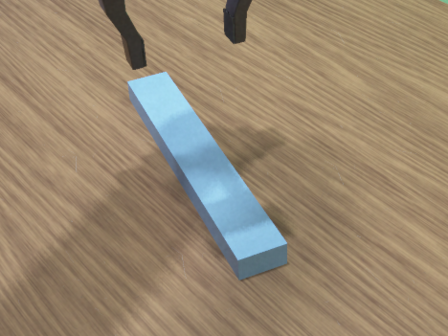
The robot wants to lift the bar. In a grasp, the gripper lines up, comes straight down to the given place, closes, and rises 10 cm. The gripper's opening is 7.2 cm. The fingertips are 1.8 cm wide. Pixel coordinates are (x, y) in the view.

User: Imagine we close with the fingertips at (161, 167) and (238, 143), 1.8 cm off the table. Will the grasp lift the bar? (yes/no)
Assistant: yes
